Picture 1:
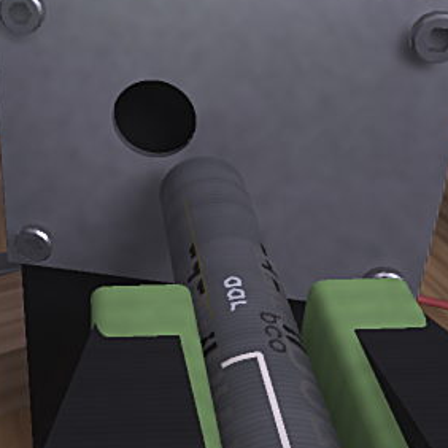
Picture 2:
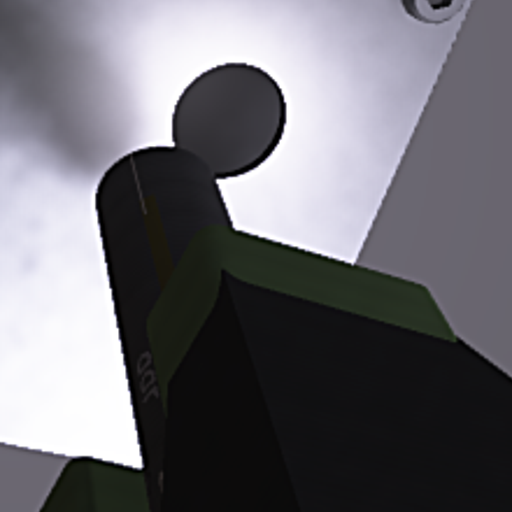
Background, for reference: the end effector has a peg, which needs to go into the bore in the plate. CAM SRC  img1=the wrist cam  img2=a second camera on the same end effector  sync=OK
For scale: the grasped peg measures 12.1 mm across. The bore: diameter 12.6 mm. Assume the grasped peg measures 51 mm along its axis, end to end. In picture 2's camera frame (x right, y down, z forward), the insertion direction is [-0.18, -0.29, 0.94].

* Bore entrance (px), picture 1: (153, 119)
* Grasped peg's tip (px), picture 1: (201, 191)
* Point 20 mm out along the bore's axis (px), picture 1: (128, 186)
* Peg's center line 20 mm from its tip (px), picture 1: (227, 287)
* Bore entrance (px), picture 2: (229, 121)
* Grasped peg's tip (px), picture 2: (156, 198)
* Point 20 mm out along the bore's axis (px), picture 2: (317, 191)
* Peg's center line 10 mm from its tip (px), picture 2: (174, 262)
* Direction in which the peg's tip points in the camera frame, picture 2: [-0.04, -0.49, 0.87]
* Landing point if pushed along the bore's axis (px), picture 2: (136, 174)
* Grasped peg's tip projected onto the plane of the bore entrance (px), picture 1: (205, 169)
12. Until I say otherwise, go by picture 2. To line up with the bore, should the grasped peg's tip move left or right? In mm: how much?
9.7 mm right
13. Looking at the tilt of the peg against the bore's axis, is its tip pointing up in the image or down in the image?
Up
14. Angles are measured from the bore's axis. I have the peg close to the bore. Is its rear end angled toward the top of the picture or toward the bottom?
Bottom
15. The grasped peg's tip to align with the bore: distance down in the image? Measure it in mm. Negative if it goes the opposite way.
-5.2
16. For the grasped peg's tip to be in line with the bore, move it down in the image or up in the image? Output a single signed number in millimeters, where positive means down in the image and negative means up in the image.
-5.2
